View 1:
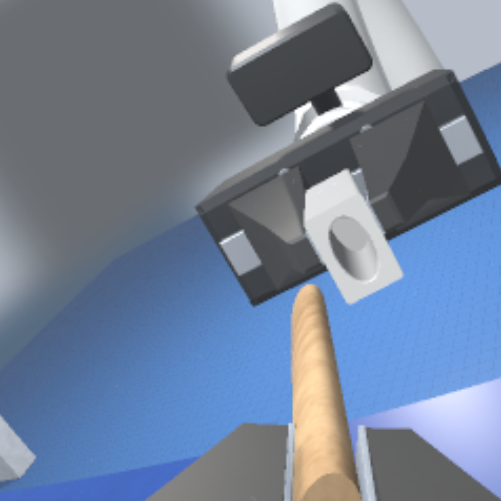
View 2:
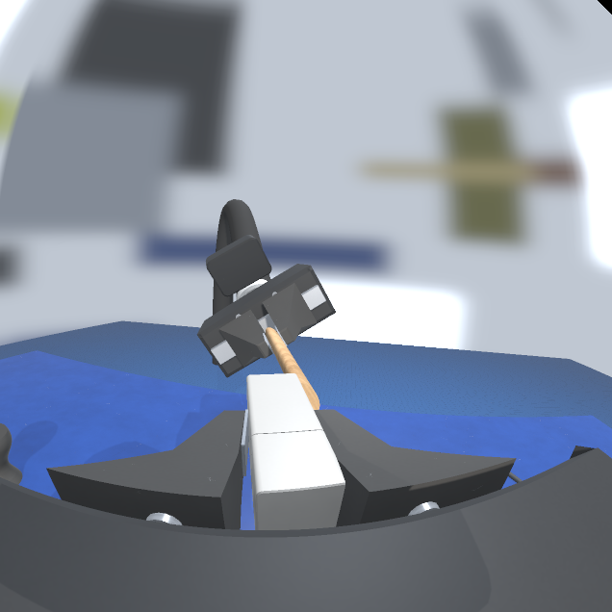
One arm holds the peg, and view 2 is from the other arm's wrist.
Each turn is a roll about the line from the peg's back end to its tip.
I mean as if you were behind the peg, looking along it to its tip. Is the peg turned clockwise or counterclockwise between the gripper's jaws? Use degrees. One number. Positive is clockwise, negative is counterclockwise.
1

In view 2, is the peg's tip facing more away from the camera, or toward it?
toward

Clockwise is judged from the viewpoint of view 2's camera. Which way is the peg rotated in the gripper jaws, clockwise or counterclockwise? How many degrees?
1° counterclockwise

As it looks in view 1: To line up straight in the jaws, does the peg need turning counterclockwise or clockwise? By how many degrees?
1° counterclockwise
